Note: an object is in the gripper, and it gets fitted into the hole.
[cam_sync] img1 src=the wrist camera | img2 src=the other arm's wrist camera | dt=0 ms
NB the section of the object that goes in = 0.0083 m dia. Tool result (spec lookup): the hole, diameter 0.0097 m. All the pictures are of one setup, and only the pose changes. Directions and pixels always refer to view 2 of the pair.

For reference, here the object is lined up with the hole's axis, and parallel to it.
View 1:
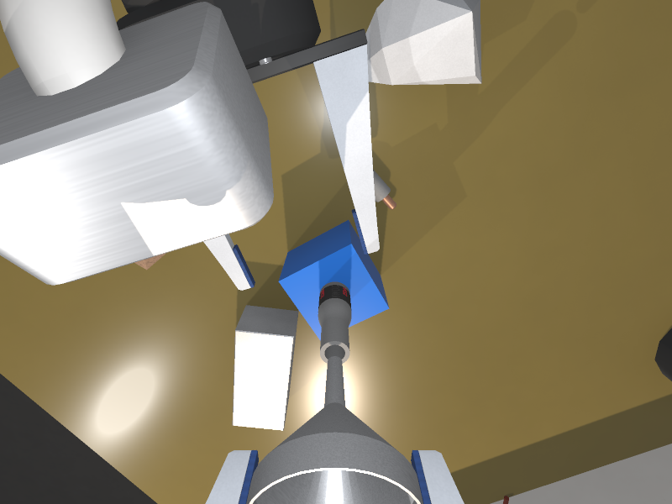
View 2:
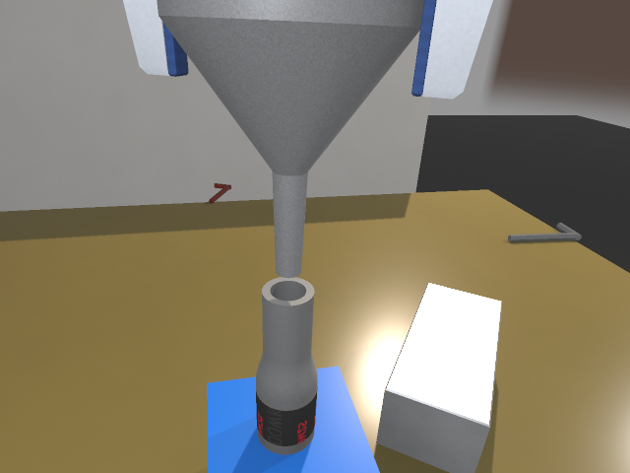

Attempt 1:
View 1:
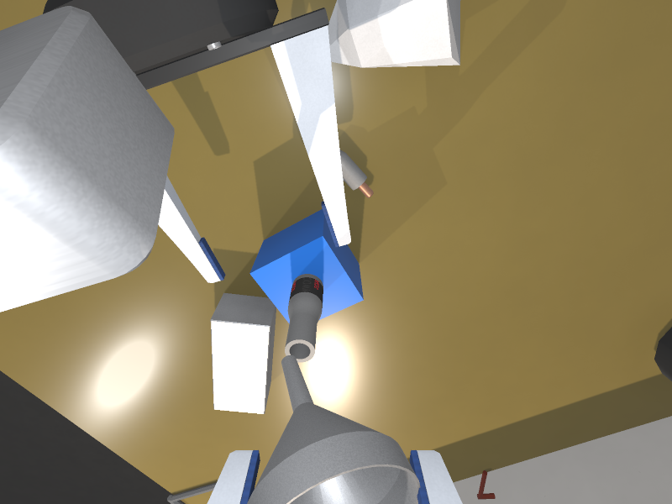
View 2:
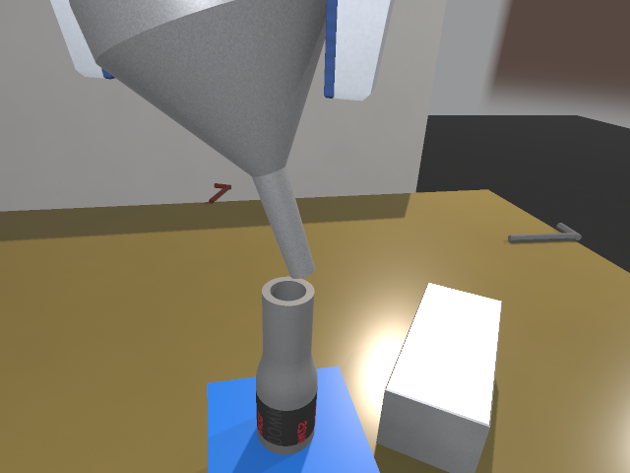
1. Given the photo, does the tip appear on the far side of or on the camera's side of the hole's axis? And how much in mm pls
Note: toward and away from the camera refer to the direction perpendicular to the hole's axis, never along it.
camera's side, 2.4 mm
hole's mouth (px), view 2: (288, 290)
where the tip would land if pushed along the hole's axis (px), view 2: (302, 295)
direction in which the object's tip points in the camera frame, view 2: [0.28, 0.89, 0.37]
